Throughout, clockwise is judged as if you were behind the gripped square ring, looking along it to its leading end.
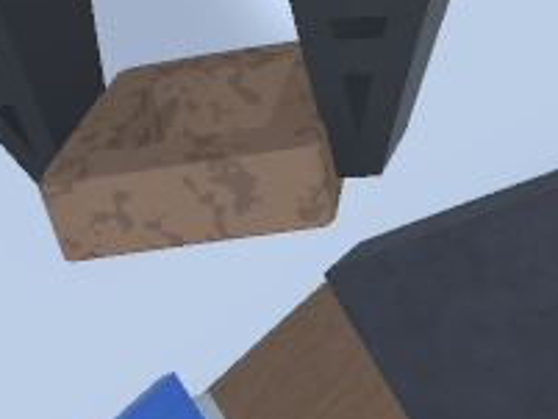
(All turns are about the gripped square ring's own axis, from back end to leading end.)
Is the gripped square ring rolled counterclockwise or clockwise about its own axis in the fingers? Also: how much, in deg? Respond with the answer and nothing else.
Counterclockwise, 12°
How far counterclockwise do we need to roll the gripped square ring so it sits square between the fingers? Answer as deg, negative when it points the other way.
-12
